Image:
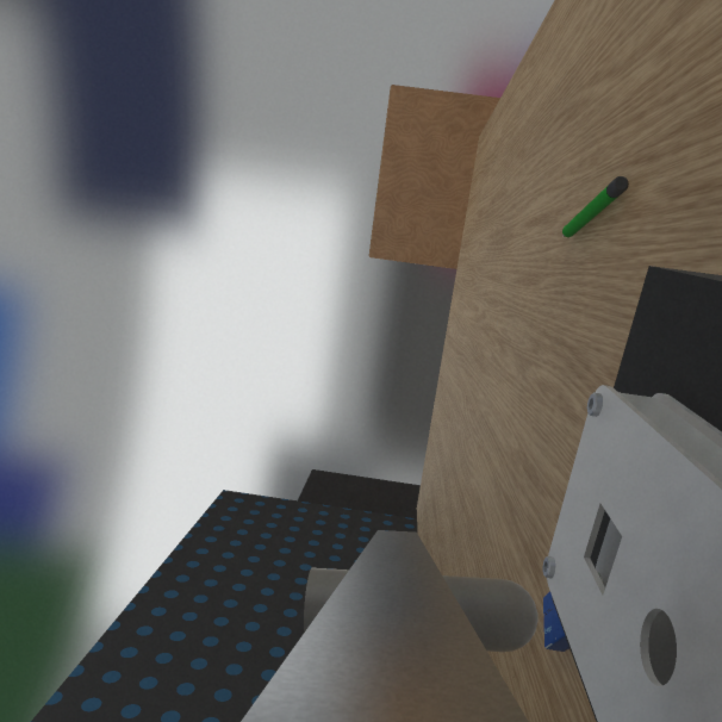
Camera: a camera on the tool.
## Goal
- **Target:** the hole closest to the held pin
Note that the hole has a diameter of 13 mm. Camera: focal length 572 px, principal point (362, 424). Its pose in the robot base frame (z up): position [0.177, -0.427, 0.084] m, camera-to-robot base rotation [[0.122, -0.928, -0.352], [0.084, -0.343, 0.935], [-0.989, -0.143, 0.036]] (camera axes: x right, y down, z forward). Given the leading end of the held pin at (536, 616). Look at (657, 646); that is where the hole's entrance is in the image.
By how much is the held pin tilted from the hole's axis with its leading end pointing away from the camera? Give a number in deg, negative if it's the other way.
-3

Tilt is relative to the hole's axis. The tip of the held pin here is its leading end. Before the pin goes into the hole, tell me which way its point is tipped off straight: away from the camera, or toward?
Toward

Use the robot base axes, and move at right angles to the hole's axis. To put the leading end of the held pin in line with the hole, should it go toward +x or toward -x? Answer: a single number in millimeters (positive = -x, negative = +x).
1.6

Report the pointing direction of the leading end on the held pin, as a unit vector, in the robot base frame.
[0.11, 0.01, -0.99]

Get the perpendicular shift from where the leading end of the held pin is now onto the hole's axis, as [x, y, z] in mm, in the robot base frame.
[-1.6, -0.9, 0.0]

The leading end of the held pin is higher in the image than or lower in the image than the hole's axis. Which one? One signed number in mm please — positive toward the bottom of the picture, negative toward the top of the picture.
-1.8

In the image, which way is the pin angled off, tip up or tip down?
Tip up

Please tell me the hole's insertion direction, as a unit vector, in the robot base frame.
[0.00, 0.00, -1.00]
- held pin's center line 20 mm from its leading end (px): (424, 609)
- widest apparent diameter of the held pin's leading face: 15 px
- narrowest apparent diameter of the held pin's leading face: 3 px
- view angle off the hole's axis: 64 deg
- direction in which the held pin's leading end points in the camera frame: [1.00, 0.04, -0.07]
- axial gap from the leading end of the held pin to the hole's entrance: 21.7 mm
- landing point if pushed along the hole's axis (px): (657, 635)
